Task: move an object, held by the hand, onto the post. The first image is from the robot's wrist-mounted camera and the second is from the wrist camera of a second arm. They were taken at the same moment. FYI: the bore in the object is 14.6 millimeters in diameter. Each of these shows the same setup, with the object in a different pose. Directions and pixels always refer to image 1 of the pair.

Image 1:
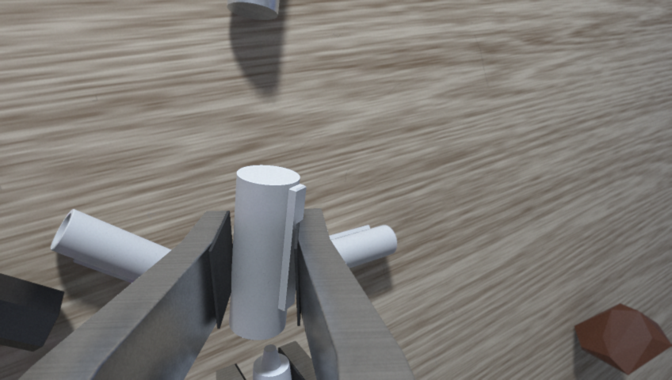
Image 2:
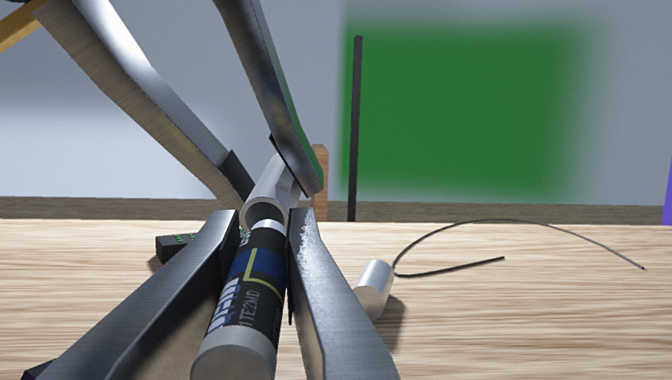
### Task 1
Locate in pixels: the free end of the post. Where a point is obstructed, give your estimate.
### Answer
(270, 348)
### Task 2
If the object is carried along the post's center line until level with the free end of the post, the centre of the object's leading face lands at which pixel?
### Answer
(259, 349)
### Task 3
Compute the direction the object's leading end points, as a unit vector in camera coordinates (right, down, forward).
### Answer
[-0.12, 0.94, 0.33]

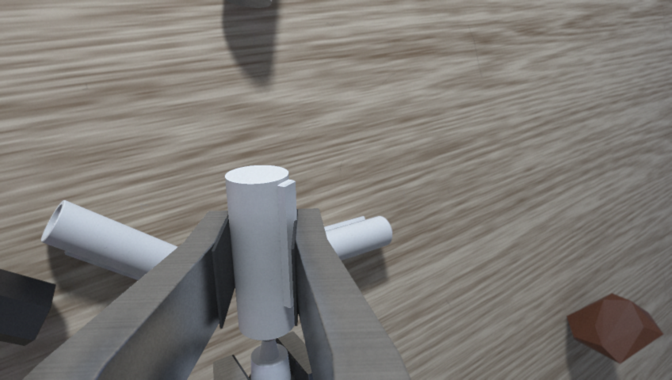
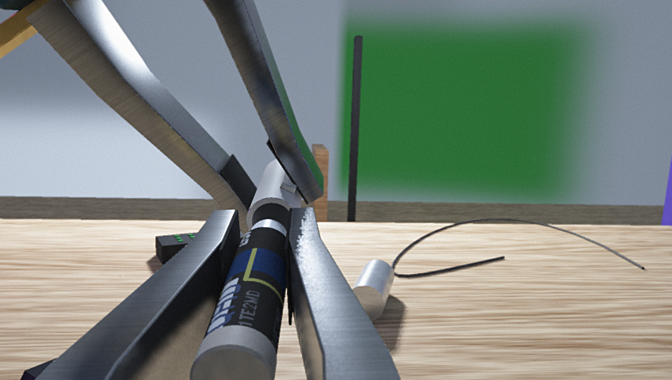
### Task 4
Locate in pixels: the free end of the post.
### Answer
(268, 338)
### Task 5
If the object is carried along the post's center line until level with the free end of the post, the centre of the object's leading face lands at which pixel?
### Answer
(268, 338)
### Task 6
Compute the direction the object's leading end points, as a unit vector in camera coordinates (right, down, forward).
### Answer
[0.01, 0.94, 0.33]
